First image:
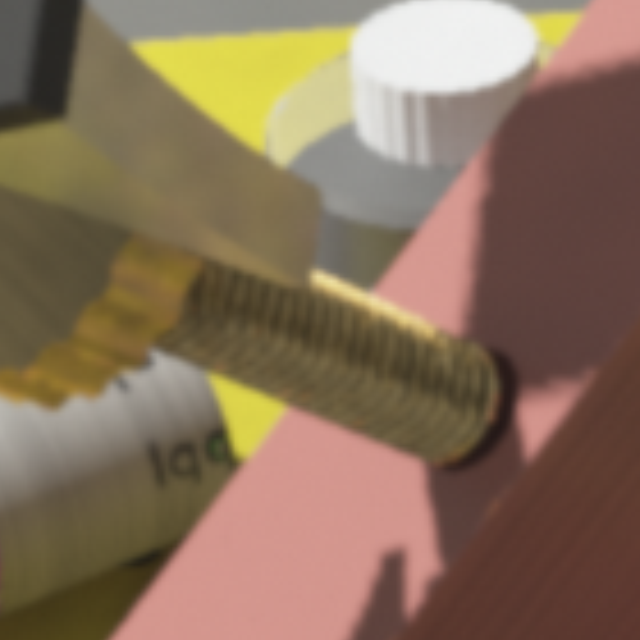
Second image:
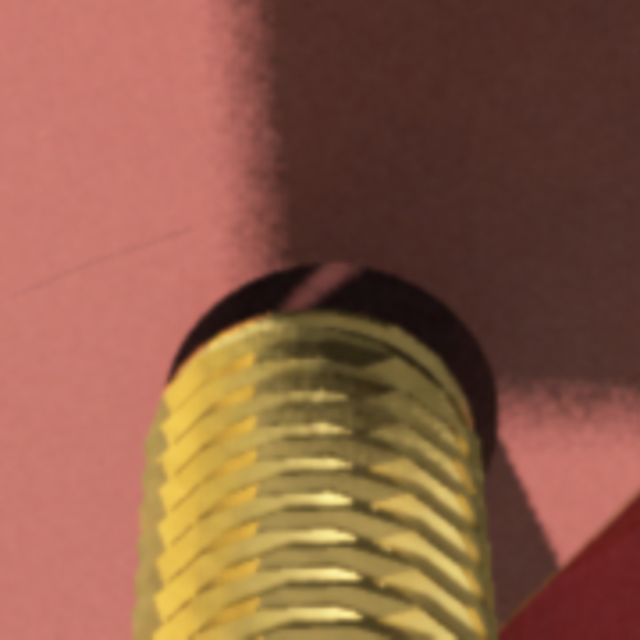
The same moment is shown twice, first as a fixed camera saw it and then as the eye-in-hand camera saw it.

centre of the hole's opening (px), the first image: (469, 409)
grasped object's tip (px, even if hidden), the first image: (451, 403)
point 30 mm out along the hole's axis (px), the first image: (297, 319)
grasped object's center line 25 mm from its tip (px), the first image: (312, 344)
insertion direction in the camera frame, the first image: [0.59, 0.40, 0.71]
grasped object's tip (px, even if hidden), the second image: (313, 442)
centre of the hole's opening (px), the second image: (331, 415)
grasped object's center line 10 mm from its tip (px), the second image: (314, 574)
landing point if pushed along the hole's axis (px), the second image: (315, 416)
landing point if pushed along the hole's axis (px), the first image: (465, 411)

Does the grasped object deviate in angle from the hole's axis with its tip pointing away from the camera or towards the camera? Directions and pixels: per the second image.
towards

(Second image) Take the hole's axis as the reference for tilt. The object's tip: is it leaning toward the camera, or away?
toward

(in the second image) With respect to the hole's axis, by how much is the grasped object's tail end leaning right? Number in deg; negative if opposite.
3

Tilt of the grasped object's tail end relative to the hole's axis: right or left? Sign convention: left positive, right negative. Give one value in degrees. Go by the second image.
-3

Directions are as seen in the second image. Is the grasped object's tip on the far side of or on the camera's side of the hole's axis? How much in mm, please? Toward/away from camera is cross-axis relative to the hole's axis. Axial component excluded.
far side, 0.1 mm

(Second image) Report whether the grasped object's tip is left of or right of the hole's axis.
left
